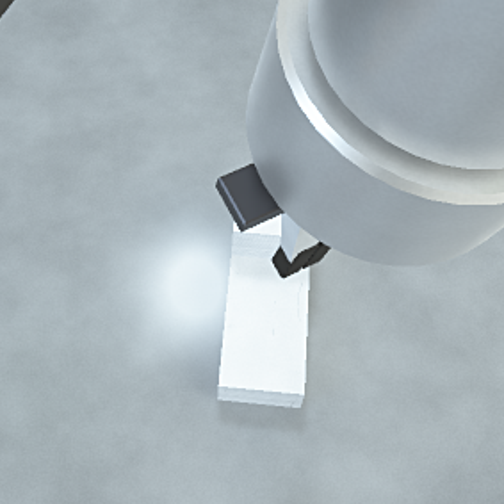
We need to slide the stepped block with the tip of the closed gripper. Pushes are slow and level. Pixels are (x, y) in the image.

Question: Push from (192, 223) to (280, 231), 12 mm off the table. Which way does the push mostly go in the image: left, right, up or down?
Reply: right

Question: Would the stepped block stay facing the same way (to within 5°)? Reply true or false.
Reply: false
